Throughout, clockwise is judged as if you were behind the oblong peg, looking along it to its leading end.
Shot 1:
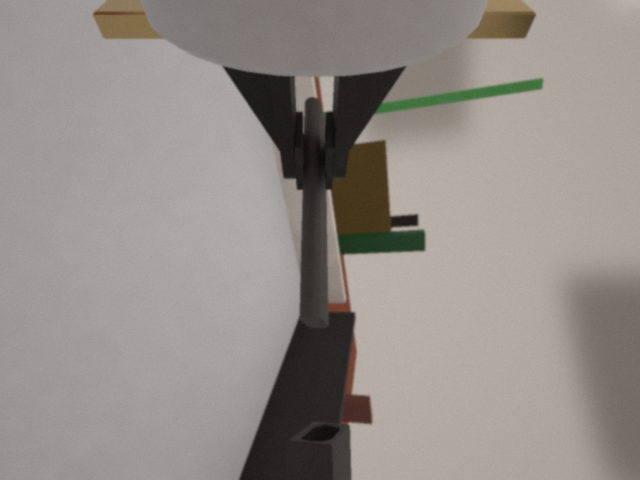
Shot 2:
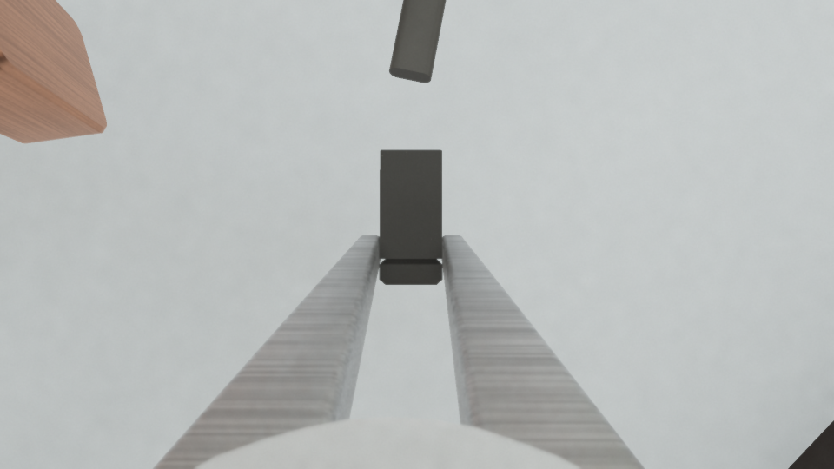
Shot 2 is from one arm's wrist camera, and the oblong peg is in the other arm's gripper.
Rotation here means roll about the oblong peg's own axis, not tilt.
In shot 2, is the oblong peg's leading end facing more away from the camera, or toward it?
toward
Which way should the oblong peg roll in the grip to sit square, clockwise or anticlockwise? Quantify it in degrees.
anticlockwise, 15.0 deg
